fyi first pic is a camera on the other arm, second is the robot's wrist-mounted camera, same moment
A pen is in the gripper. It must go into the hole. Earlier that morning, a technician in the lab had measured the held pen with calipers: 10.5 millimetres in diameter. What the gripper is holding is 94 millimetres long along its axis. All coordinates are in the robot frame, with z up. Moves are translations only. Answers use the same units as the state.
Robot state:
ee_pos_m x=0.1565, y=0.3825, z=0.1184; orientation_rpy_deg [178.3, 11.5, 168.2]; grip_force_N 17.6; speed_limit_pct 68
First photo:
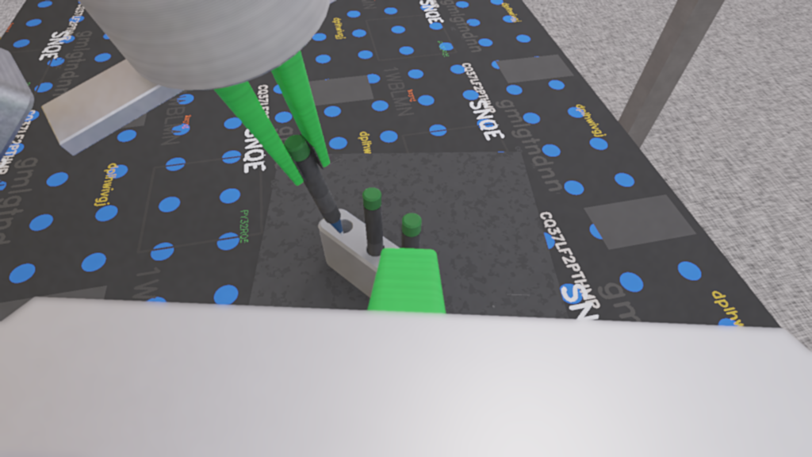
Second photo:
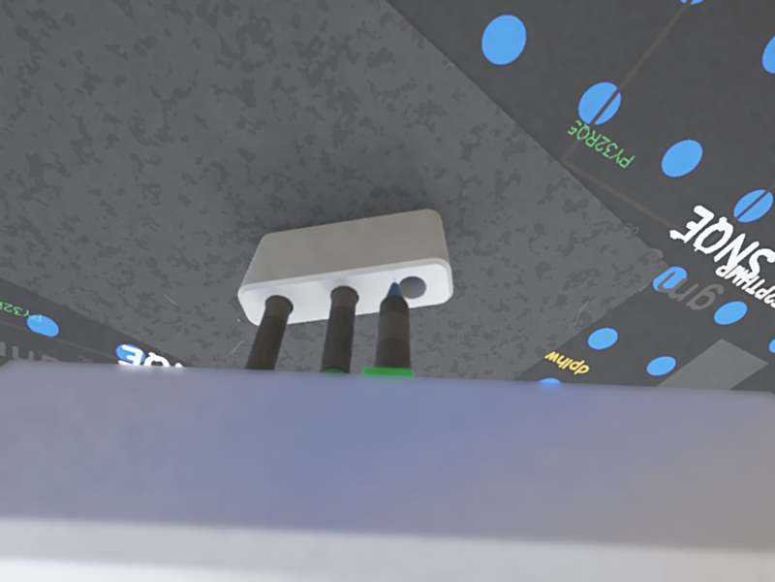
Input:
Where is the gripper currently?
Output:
x=0.1565, y=0.3825, z=0.1184
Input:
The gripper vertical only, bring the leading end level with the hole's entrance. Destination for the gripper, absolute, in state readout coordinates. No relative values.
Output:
x=0.1565, y=0.3825, z=0.1164
